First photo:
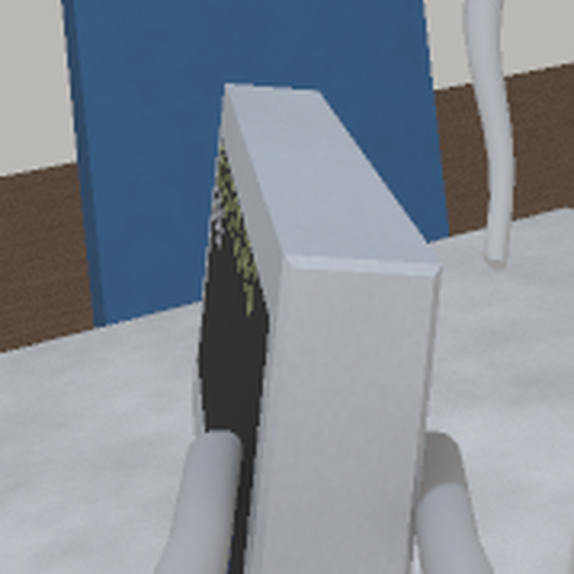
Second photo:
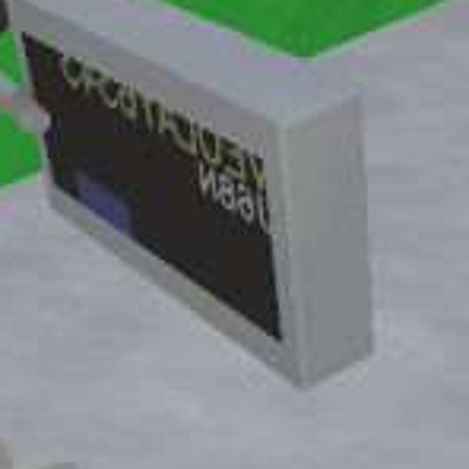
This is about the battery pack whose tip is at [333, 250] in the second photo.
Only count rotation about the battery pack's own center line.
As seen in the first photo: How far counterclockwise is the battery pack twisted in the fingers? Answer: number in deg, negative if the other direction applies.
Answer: -6

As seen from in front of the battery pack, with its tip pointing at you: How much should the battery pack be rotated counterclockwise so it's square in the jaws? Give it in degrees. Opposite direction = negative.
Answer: -6

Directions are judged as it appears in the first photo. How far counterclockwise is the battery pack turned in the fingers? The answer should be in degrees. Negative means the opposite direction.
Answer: -6
